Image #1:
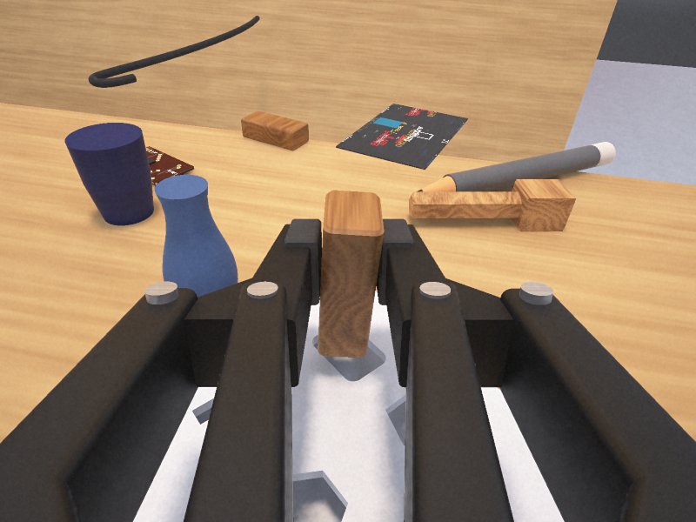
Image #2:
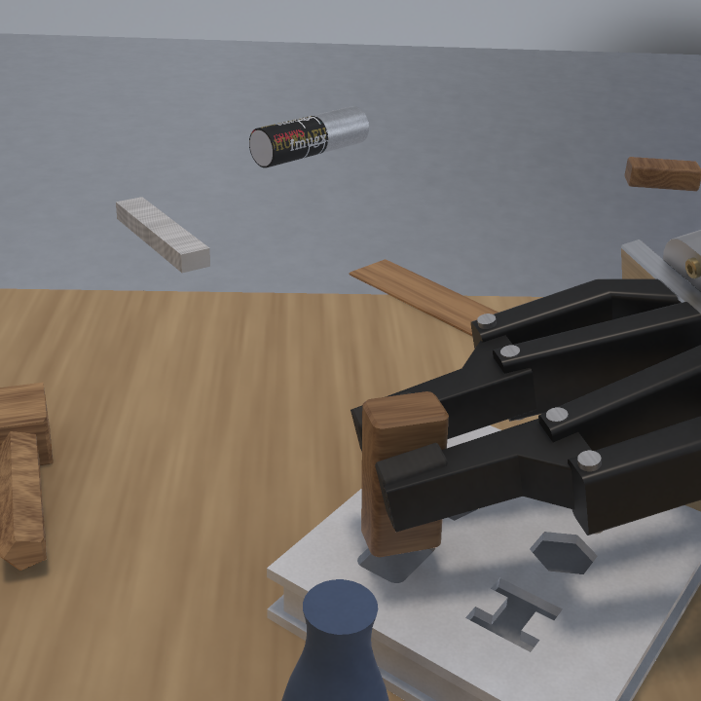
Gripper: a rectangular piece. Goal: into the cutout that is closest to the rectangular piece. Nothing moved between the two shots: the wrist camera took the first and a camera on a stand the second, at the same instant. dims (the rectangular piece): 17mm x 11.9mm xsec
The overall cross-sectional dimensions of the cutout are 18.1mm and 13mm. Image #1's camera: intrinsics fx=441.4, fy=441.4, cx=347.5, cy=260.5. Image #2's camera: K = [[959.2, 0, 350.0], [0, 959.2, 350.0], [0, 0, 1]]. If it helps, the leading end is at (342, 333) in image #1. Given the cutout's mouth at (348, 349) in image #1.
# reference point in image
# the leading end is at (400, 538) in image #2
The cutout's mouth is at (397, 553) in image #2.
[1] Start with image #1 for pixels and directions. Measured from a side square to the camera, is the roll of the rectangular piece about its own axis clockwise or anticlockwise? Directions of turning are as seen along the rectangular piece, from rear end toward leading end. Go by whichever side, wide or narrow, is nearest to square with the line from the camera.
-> anticlockwise
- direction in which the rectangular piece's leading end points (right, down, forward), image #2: [0.00, 0.88, 0.47]
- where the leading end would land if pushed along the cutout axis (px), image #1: (341, 349)

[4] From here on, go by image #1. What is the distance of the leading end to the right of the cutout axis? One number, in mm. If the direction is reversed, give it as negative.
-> -1.8
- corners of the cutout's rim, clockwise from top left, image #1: (308, 340), (345, 318), (390, 359), (351, 385)

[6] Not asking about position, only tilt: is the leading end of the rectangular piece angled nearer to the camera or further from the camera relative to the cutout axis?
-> nearer

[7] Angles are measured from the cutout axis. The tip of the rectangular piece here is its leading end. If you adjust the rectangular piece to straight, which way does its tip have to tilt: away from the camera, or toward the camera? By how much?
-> Away from the camera, 2 degrees
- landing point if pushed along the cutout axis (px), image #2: (399, 558)
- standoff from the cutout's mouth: 6.1 mm
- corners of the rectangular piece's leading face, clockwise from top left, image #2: (363, 530), (424, 520), (439, 547), (375, 558)
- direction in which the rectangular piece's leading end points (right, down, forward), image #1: [-0.07, 0.80, 0.60]
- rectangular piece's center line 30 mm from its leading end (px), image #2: (404, 431)
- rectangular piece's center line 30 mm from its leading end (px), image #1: (351, 234)
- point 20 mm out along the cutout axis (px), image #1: (351, 292)

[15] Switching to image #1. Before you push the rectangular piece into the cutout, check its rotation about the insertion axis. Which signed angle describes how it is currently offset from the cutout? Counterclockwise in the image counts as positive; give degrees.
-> -39°

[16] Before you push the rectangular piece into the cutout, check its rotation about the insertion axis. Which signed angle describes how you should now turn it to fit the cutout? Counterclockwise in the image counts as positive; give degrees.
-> +39°

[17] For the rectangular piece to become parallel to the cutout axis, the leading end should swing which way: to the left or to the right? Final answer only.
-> right

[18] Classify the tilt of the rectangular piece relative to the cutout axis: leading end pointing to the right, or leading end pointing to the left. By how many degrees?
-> left, 2°
